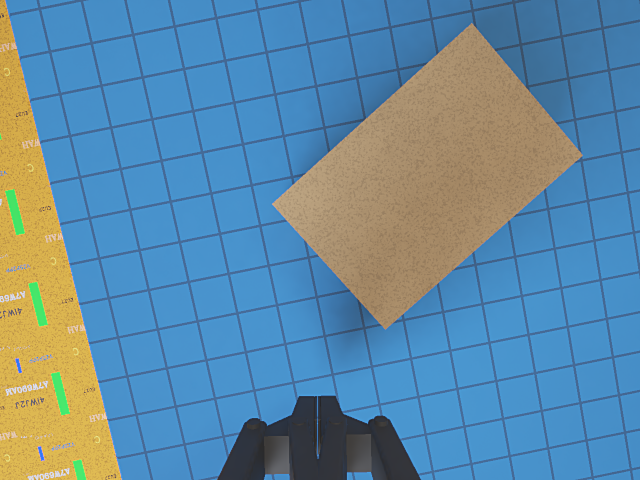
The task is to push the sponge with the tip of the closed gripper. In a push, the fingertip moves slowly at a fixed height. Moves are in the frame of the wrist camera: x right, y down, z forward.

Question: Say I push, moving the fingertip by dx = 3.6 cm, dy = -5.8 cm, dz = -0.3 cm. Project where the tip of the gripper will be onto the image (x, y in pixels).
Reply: [409, 266]

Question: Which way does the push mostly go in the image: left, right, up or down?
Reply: up

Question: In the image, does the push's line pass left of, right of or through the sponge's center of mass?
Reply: Right of it

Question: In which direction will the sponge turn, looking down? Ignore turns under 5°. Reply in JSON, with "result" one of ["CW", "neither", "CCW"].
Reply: {"result": "CCW"}
